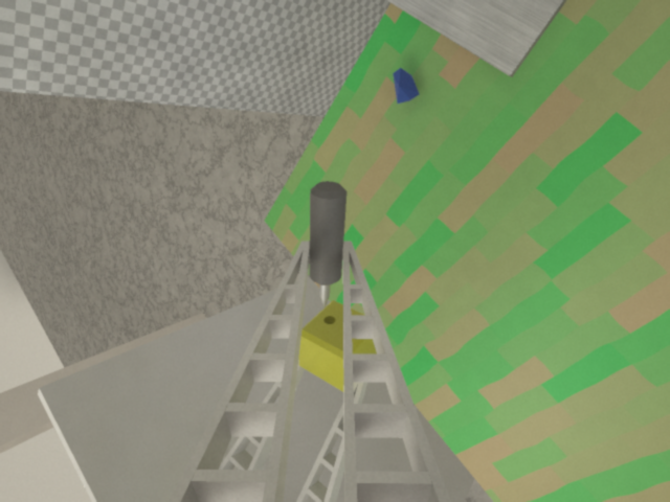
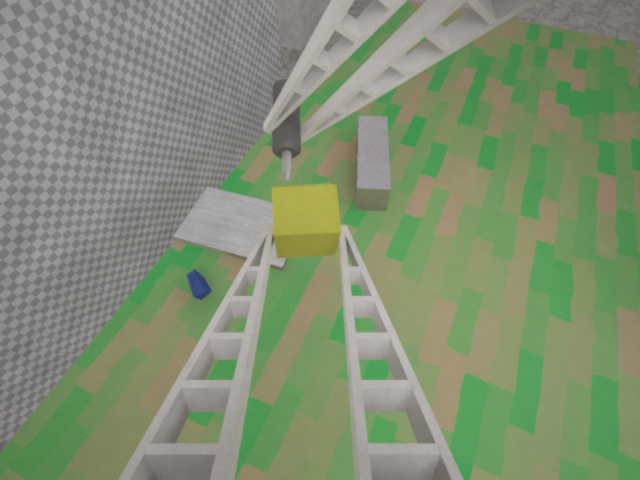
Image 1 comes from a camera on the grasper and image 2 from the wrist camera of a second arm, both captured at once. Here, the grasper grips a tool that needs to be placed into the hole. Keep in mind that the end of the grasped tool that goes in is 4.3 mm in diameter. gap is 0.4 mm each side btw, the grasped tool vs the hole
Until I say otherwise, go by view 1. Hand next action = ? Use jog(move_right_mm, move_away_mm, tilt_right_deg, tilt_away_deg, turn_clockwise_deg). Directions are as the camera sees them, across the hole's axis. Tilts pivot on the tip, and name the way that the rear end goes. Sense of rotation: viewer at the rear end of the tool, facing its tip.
jog(2.2, -0.2, -3, -1, 0)
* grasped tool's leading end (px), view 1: [324, 306]
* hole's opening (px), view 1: [329, 320]
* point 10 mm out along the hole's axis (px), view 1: [329, 302]
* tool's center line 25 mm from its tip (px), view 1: [326, 256]
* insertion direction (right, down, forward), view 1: [0.01, 0.84, 0.55]
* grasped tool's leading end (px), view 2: [287, 181]
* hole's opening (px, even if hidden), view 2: [292, 198]
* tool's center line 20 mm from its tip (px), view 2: [286, 143]
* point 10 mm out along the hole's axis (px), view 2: [291, 177]
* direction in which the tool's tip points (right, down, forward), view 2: [0.05, 0.91, -0.41]
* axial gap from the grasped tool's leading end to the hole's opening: 7 mm
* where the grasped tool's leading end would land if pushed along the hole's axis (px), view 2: [287, 197]
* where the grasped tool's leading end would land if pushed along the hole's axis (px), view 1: [324, 319]
